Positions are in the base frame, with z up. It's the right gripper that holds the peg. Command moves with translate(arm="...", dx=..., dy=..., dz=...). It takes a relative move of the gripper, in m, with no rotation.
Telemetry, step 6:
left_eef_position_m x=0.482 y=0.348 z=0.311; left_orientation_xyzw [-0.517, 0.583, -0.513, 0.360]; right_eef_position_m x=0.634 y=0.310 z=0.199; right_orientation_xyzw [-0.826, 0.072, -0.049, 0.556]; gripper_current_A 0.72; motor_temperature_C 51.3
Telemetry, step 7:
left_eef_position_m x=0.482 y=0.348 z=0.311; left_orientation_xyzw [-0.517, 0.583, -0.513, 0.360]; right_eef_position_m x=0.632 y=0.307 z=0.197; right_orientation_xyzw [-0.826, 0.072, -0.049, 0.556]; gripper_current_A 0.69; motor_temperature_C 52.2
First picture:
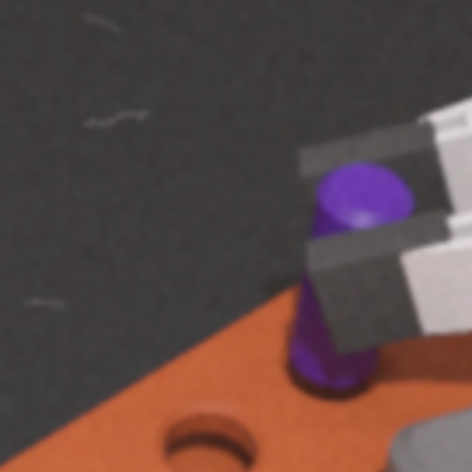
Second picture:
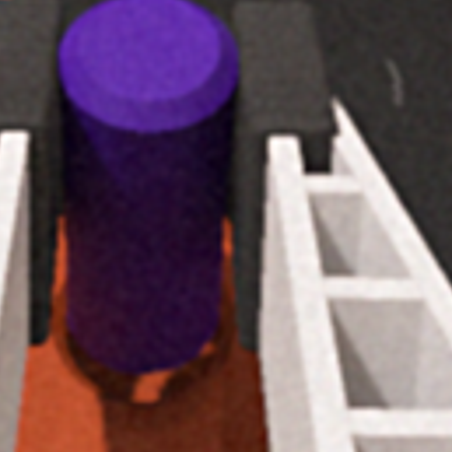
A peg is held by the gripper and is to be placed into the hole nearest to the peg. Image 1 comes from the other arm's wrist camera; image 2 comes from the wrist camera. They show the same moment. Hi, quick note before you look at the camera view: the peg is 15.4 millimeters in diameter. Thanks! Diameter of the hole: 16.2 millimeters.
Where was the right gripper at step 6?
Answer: x=0.634 y=0.310 z=0.199
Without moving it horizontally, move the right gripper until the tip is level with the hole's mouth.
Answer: translate(arm="right", dx=0.000, dy=0.000, dz=-0.001)
